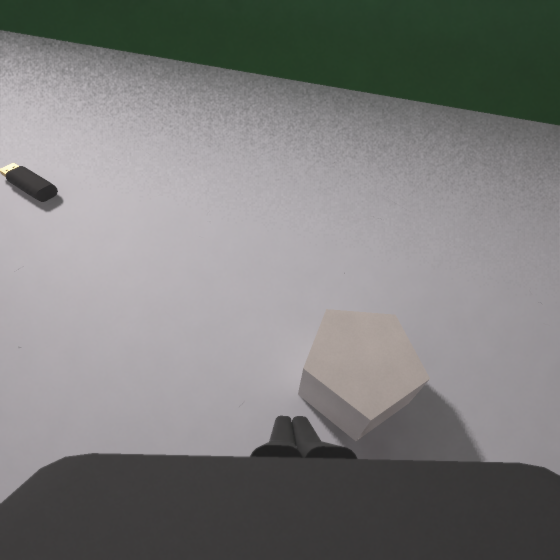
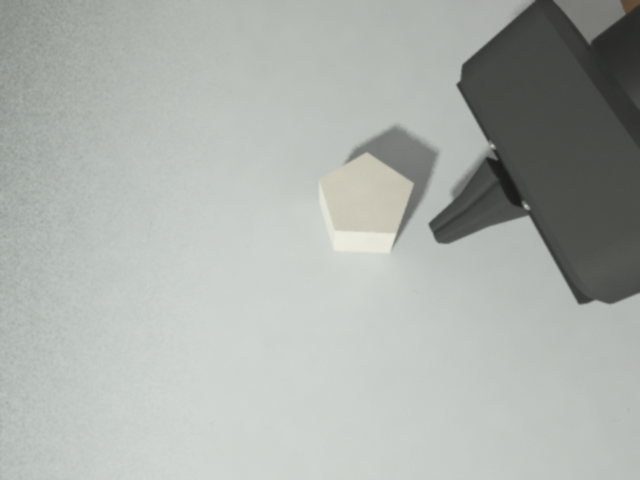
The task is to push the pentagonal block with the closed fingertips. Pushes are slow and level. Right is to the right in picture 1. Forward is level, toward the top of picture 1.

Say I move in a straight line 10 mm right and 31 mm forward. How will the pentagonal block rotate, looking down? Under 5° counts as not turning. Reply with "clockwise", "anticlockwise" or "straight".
clockwise

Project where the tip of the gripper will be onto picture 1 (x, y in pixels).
(312, 361)

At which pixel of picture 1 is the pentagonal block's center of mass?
(358, 369)

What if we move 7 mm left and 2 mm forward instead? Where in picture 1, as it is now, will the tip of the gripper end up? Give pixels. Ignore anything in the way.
(273, 427)
